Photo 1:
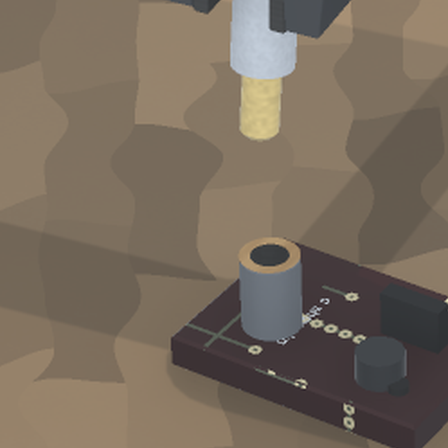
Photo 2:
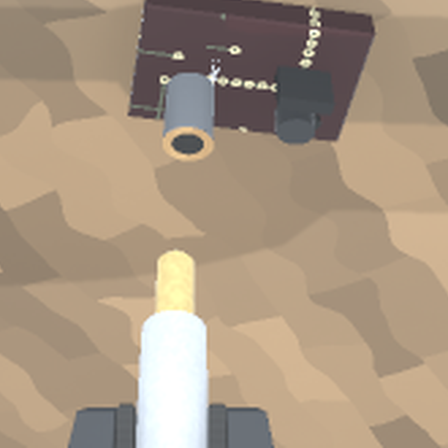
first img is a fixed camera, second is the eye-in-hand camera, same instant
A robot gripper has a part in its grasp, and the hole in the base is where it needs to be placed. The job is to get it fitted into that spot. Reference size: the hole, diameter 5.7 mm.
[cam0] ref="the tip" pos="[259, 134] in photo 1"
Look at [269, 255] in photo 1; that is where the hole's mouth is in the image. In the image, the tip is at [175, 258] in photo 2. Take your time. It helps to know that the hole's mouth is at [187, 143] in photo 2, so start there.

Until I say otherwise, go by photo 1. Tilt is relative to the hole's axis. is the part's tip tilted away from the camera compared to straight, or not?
no

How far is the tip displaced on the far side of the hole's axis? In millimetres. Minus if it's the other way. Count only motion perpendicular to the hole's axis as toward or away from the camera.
0.5

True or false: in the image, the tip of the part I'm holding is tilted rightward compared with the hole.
False
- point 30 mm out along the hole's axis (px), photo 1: [263, 77]
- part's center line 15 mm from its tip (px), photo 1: [263, 38]
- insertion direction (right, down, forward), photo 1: [0.00, 0.83, 0.56]
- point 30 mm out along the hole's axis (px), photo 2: [179, 326]
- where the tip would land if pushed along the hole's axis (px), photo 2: [182, 143]
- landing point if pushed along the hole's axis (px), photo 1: [263, 253]
